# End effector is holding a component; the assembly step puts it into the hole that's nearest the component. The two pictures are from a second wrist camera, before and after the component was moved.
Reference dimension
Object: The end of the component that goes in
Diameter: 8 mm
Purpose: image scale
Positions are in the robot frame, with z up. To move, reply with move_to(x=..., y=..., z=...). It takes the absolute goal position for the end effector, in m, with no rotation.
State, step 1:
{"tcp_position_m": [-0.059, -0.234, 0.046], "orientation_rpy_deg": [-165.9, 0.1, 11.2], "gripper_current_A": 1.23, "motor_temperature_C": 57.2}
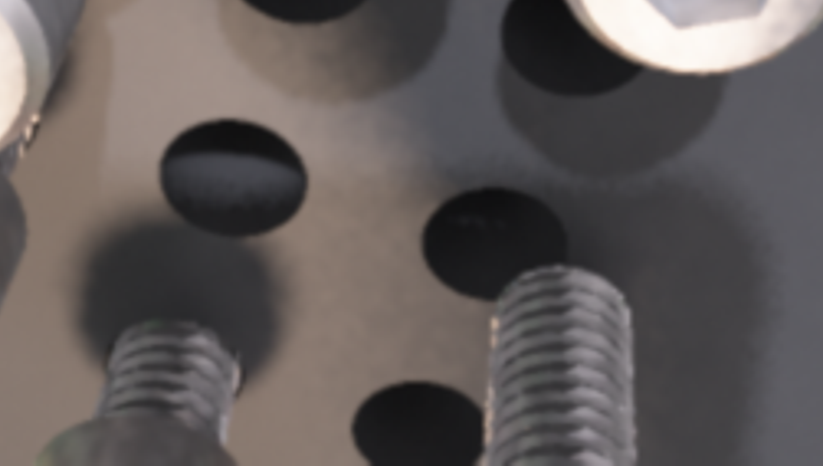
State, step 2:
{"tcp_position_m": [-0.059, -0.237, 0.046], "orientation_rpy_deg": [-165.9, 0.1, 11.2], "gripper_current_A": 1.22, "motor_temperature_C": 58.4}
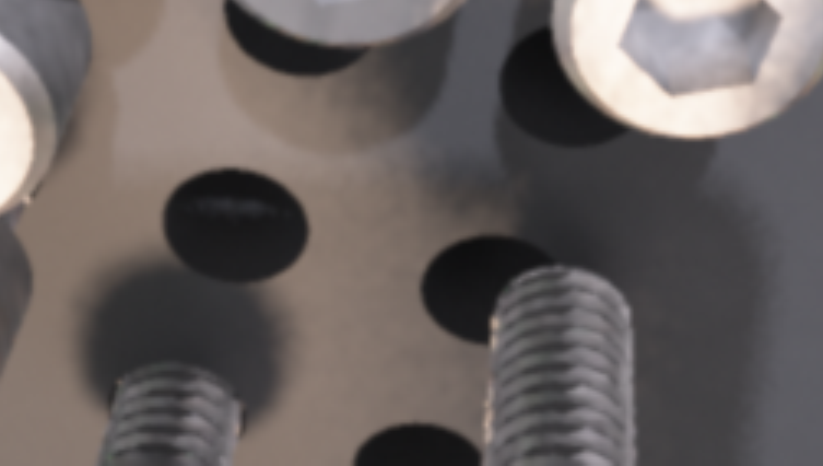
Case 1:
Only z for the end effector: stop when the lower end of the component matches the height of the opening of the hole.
move_to(x=-0.059, y=-0.237, z=0.044)
